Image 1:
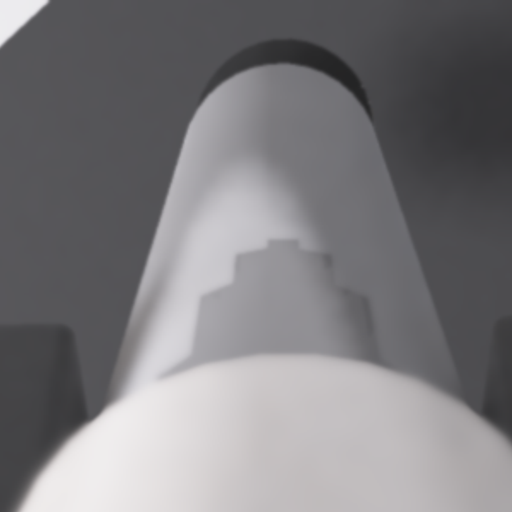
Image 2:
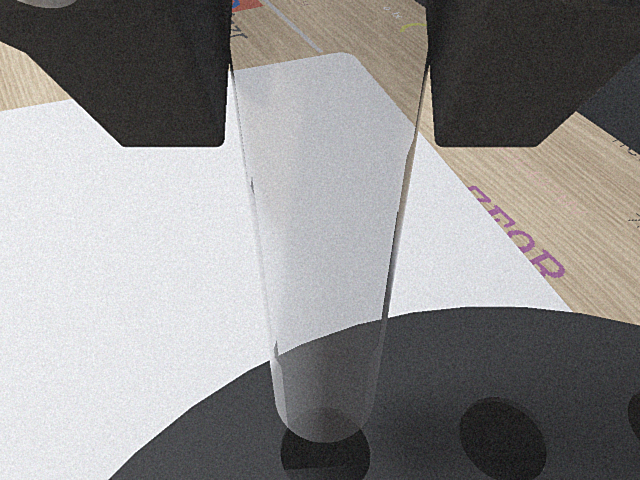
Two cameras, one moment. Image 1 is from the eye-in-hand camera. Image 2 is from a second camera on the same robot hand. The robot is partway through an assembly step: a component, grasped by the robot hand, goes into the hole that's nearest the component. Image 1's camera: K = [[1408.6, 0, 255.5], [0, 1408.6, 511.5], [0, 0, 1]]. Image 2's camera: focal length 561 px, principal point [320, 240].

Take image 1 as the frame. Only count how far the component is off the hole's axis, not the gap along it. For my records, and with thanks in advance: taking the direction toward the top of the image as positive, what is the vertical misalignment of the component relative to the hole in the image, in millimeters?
+0.6 mm

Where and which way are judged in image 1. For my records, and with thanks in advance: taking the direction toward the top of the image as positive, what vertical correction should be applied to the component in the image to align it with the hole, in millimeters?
-0.6 mm

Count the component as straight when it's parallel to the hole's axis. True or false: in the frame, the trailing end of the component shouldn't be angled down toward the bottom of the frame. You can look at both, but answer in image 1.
True

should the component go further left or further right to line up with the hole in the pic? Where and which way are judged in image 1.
further right

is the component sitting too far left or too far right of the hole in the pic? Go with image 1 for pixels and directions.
too far left

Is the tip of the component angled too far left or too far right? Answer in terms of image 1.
Too far right

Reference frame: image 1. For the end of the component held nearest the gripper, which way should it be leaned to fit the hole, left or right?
right
